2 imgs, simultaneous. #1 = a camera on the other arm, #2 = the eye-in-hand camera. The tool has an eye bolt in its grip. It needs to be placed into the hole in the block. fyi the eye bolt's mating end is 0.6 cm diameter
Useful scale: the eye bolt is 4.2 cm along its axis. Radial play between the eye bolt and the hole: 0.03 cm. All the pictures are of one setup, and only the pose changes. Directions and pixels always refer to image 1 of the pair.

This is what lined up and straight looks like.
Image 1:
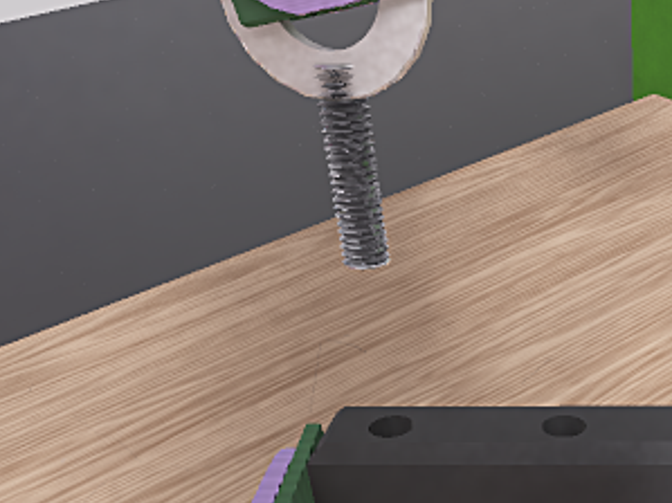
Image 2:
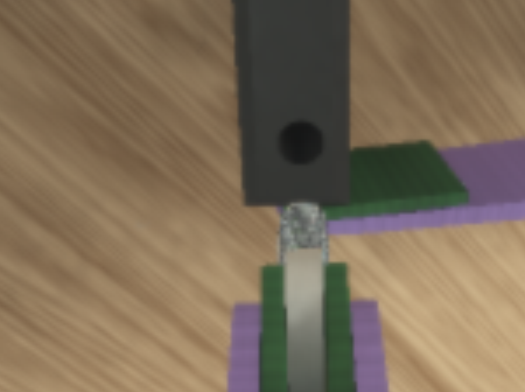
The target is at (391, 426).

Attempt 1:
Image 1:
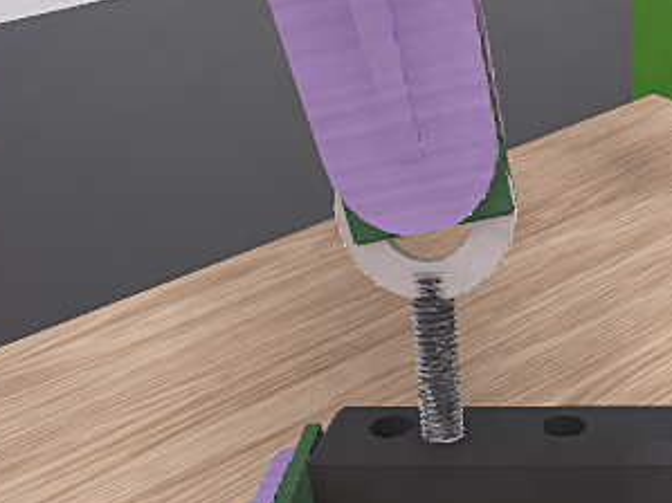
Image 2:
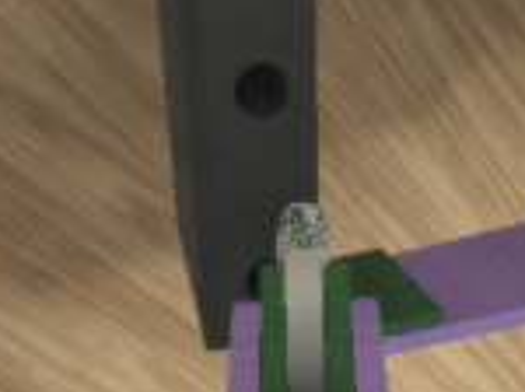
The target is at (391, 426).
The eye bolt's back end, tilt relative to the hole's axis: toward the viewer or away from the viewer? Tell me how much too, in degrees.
away, 10 deg
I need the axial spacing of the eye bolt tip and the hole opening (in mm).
0.6 mm
